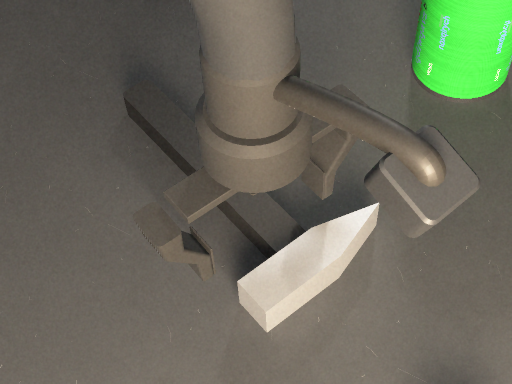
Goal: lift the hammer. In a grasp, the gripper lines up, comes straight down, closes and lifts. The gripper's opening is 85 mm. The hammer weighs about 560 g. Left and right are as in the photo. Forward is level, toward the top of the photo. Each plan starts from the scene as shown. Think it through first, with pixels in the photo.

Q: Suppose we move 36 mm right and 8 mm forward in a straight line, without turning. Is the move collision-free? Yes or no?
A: Path of the gripper's tip: (260, 225) to (316, 214)
Height above the table: 36 mm to 36 mm
Nothing is in the way.
Answer: Yes

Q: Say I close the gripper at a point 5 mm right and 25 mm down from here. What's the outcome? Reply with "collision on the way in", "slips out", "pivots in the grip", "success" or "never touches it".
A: Open fingertips: (217, 281) and (318, 211)
Their height above the table: 11 mm
Way in: clear.
The fingers overlap it by 9 mm from their tips.
Width at the pads: 26 mm
Once gripped, the pads press on it head-on.
Weight: about 560 g
Center of mass: (294, 257), 18 mm horizontally from the middle of where it's gripped
The pads can hold that.
Answer: success

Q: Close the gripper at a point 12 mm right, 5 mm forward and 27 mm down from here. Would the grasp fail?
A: Open fingertips: (229, 276) and (328, 207)
Their height above the table: 9 mm
Way in: clear.
The fingers overlap it by 11 mm from their tips.
Width at the pads: 24 mm
Once gripped, the pads press on it head-on.
Weight: about 560 g
Center of mass: (294, 257), 17 mm horizontally from the middle of where it's gripped
The pads can hold that.
Answer: No.

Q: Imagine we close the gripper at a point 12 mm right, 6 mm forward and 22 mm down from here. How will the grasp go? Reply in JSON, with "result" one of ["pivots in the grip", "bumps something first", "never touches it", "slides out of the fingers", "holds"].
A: Open fingertips: (227, 271) and (327, 202)
Their height above the table: 15 mm
Way in: clear.
The fingers overlap it by 6 mm from their tips.
Width at the pads: 24 mm
Once gripped, the pads press on it head-on.
Weight: about 560 g
Center of mass: (294, 257), 19 mm horizontally from the middle of where it's gripped
The pads can hold that.
Answer: {"result": "holds"}

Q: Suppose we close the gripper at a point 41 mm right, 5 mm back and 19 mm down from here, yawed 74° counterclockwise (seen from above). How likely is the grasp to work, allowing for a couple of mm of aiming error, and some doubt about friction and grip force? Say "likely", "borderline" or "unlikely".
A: Open fingertips: (298, 197) and (354, 300)
Their height above the table: 18 mm
Way in: clear.
The fingers overlap it by 10 mm from their tips.
Width at the pads: 30 mm
Once gripped, the pads press on it about 10° from head-on.
Weight: about 560 g
Center of mass: (294, 257), 20 mm horizontally from the middle of where it's gripped
The pads can hold that.
Answer: likely
